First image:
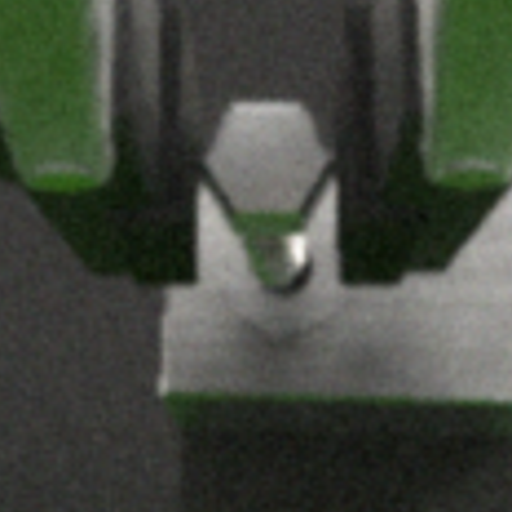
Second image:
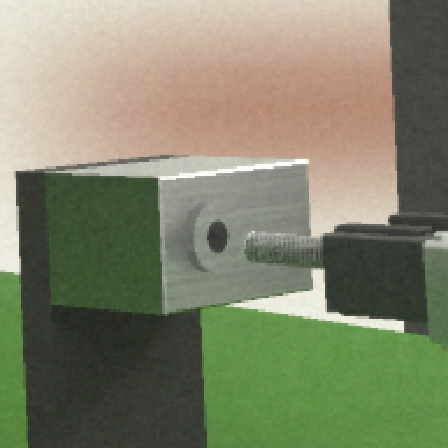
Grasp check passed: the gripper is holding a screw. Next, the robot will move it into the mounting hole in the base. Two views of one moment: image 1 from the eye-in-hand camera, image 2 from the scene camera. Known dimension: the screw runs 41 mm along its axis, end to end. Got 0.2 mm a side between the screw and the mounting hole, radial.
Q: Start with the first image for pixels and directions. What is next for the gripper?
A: Move the screw 0.0016 m right and 0.0017 m toward the top of the picture. Then slide it straight in.
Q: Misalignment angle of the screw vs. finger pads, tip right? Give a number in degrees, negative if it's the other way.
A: 1.1
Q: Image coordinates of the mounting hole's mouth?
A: (284, 268)
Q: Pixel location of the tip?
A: (273, 258)
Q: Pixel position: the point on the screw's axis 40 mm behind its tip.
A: (267, 163)
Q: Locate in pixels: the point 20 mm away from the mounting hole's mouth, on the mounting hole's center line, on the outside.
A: (285, 229)
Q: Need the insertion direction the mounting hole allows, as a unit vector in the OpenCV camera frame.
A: [0.03, 0.11, 0.99]
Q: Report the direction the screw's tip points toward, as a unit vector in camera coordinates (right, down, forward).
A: [0.04, 0.09, 1.00]
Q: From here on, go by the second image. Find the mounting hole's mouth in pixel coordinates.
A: (217, 236)
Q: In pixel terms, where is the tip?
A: (252, 246)
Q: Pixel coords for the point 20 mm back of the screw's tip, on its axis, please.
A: (318, 252)
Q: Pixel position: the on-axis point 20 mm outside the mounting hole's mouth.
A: (281, 241)
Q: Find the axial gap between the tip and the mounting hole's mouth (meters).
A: 0.0122 m
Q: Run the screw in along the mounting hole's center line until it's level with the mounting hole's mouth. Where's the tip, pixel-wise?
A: (214, 244)
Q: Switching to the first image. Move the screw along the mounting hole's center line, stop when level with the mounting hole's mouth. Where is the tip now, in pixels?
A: (273, 280)
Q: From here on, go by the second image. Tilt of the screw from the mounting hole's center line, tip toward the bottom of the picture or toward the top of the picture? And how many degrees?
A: up, 1.0 degrees
